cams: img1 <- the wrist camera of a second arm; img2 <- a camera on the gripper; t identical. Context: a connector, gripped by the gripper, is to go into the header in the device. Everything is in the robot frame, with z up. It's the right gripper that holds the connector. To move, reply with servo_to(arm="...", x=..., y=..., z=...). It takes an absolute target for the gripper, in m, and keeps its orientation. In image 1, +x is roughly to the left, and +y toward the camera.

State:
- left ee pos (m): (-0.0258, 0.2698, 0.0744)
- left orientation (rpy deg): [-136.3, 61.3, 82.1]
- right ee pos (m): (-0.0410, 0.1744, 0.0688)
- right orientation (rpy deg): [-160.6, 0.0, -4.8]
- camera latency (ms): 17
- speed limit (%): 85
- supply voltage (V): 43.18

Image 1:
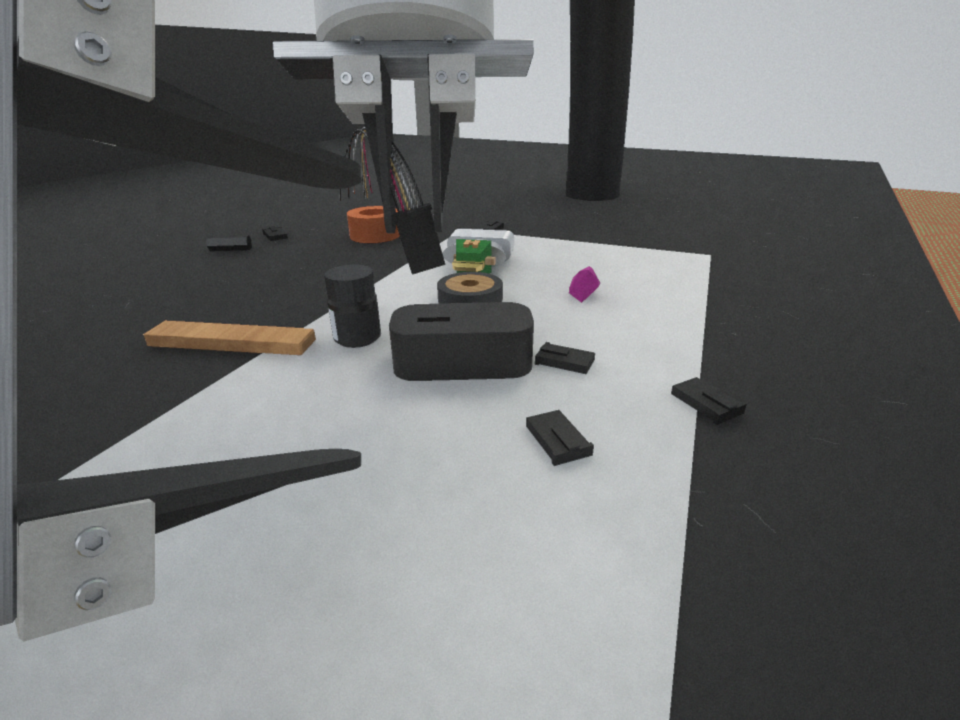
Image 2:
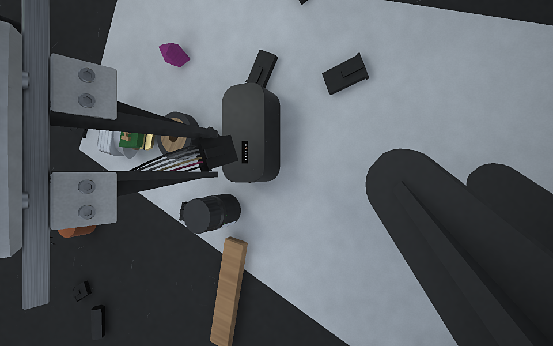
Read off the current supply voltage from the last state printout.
43.18 V

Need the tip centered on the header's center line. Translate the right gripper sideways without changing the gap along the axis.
servo_to(arm="right", x=-0.0422, y=0.1650, z=0.0688)
